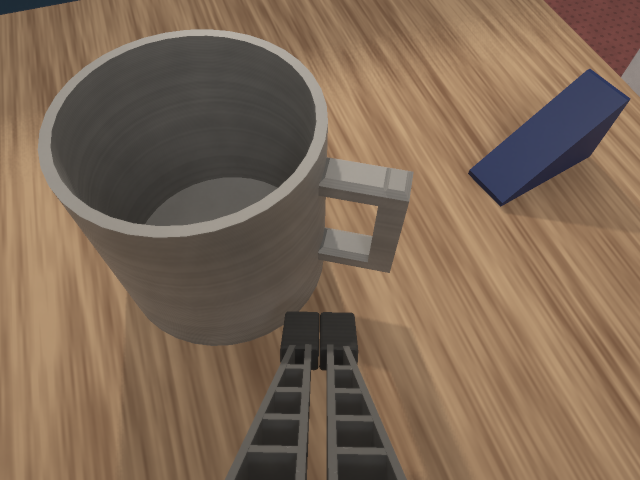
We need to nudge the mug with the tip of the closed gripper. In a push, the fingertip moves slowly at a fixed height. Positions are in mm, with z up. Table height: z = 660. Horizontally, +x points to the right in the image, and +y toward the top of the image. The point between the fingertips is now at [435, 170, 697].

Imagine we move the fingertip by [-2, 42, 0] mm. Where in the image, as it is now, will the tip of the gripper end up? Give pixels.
[315, 214]

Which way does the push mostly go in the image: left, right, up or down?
up

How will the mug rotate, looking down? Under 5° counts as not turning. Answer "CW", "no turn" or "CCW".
CCW

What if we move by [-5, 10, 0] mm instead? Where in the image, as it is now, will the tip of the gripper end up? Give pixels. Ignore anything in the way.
[305, 294]

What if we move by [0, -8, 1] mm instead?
[319, 345]

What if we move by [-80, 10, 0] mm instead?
[78, 293]
